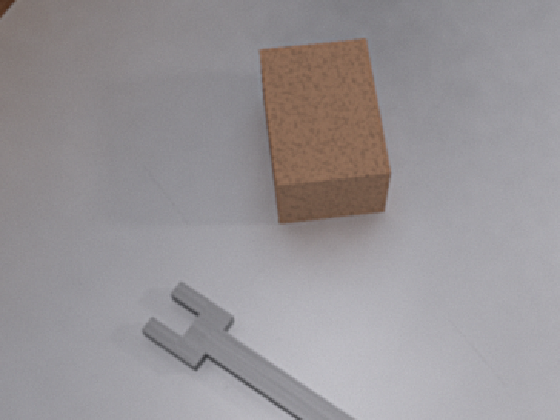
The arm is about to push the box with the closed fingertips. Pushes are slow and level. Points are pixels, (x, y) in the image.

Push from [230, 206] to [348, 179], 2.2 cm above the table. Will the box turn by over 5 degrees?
Yes.
